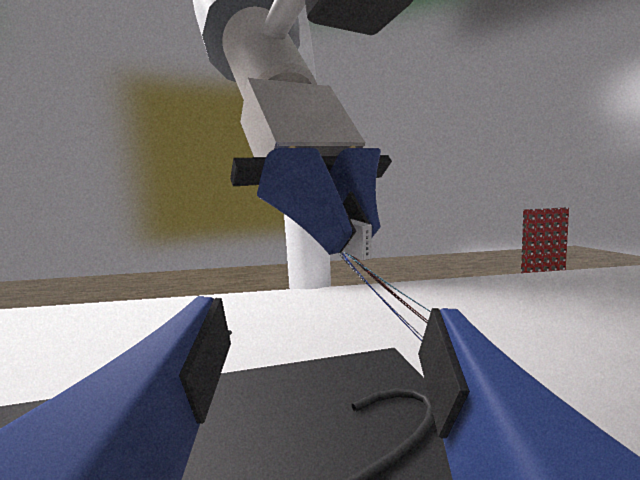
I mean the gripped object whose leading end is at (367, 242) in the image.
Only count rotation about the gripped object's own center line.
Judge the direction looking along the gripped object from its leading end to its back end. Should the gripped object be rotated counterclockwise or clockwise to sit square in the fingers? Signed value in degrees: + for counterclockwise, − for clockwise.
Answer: -3
